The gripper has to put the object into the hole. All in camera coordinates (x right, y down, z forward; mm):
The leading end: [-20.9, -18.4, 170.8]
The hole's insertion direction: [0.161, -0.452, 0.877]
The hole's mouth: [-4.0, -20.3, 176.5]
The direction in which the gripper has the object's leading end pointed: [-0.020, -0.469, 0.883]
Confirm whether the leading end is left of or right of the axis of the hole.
left
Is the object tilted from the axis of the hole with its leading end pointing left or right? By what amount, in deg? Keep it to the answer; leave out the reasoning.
10 deg left
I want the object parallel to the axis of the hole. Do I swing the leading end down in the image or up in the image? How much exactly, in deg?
1 deg down
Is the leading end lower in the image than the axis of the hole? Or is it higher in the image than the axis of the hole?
higher
